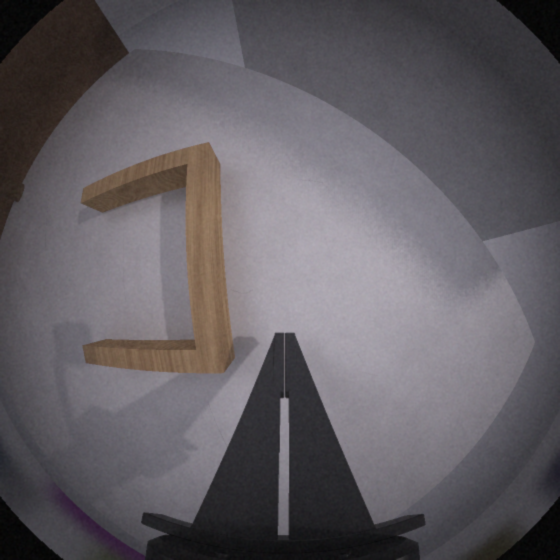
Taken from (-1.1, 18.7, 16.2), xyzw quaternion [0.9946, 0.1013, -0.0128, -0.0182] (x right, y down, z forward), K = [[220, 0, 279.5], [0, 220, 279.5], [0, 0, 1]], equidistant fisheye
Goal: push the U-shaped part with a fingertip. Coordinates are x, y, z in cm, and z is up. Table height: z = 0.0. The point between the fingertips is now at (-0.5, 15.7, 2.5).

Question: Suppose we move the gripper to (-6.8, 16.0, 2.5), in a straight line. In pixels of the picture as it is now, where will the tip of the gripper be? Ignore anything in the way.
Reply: (192, 311)

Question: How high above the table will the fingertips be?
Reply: 2.5 cm

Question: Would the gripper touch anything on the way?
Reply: Yes.

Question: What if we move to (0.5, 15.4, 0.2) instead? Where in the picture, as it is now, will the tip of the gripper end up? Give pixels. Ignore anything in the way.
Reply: (297, 337)

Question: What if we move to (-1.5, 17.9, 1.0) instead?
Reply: (277, 299)
